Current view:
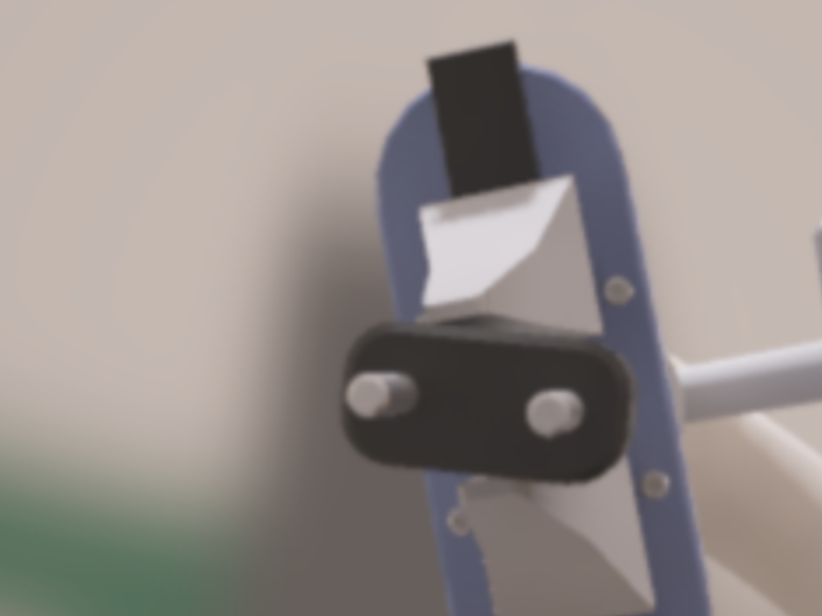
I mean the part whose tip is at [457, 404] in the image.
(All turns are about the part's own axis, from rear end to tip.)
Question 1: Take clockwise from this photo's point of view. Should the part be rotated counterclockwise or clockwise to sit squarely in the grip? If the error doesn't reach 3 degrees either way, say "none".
counterclockwise
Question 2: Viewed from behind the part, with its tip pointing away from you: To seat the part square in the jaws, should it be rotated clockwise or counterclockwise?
clockwise
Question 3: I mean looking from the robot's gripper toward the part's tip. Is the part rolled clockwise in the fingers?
no
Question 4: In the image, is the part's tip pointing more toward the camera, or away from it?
toward
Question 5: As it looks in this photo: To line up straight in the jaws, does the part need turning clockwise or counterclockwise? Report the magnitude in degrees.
17 degrees counterclockwise
